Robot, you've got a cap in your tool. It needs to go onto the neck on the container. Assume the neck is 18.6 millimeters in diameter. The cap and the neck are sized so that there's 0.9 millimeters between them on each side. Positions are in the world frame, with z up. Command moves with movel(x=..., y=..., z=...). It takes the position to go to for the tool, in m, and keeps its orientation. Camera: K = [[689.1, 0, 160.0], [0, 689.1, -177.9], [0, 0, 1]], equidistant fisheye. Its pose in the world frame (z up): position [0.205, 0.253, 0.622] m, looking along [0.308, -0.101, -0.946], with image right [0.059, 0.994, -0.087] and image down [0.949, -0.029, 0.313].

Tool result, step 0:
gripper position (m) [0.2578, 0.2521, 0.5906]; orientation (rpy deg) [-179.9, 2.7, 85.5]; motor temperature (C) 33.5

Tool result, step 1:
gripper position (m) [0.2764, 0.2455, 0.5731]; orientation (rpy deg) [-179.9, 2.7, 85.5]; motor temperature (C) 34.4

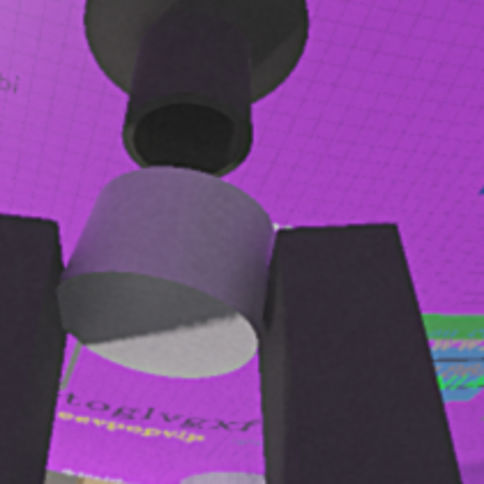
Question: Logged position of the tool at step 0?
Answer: [0.2578, 0.2521, 0.5906]
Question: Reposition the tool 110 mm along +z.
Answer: movel(x=0.2764, y=0.2455, z=0.6831)
